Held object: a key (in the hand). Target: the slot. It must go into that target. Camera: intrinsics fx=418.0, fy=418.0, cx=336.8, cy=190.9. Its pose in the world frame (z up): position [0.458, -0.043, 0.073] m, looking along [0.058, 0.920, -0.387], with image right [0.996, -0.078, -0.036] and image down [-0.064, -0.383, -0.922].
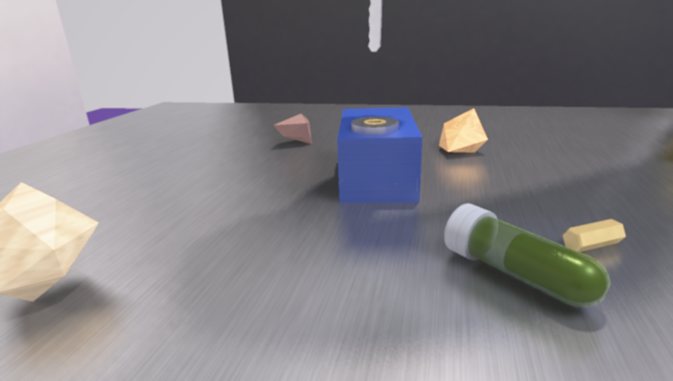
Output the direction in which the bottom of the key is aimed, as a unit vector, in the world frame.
[-0.05, -0.11, -0.99]

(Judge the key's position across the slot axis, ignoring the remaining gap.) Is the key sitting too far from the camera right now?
Yes

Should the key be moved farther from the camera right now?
No

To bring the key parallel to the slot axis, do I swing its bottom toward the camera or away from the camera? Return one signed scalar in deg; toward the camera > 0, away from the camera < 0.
-6.6

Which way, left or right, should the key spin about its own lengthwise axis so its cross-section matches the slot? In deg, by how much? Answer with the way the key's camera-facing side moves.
Unclear from this view: somewhere between 15.0° right and 53.0° right. A closer look or another angle would help.

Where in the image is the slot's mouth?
(374, 121)

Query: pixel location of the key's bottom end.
(373, 51)

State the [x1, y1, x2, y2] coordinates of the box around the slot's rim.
[368, 121, 381, 122]

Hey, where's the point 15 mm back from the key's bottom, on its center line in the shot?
(374, 24)

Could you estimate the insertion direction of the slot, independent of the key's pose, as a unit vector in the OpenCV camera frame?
[0.04, 0.92, 0.39]

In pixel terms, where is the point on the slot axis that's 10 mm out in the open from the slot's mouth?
(374, 105)

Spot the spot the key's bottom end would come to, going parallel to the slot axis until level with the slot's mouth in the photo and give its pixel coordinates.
(373, 118)
